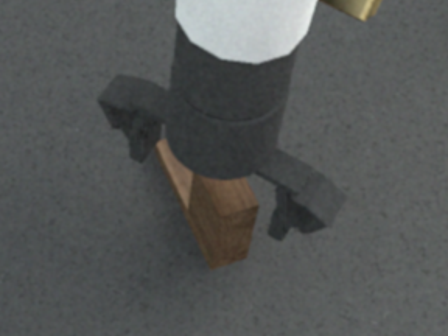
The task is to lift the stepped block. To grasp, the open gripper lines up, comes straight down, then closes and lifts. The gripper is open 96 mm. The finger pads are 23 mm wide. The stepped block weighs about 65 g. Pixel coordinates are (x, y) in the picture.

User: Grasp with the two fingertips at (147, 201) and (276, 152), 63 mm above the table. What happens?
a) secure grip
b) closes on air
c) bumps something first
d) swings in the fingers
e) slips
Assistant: a
